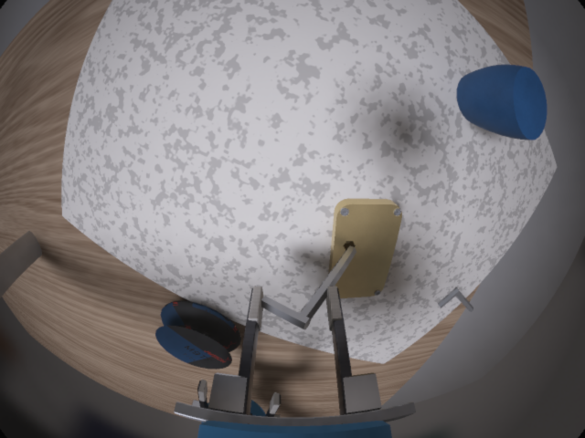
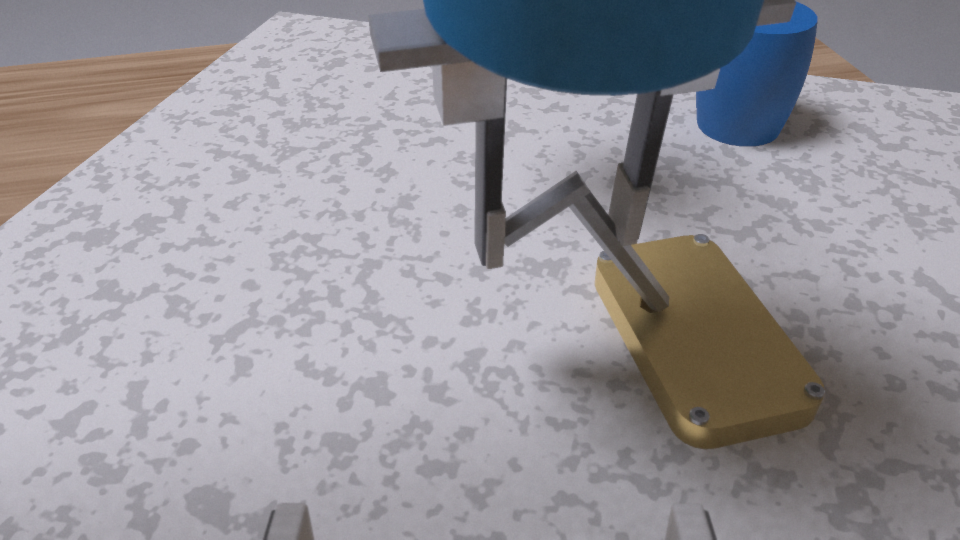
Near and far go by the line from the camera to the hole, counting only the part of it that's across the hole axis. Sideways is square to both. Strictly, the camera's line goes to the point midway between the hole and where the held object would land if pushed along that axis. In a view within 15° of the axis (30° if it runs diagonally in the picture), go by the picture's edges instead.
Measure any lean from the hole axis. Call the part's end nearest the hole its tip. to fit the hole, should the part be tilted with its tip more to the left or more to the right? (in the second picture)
left
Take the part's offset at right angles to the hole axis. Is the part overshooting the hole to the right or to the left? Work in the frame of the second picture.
right
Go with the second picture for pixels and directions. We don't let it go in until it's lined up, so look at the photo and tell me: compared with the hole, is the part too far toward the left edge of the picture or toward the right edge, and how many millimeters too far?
Toward the right edge, 3 mm
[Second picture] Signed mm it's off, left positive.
-3 mm
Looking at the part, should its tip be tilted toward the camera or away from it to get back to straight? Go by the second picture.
toward
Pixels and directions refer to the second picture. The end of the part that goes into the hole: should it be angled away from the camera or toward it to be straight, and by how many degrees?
Toward the camera, 22°
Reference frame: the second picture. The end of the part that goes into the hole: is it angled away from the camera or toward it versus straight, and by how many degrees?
Away from the camera, 22°
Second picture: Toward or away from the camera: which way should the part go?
Away from the camera
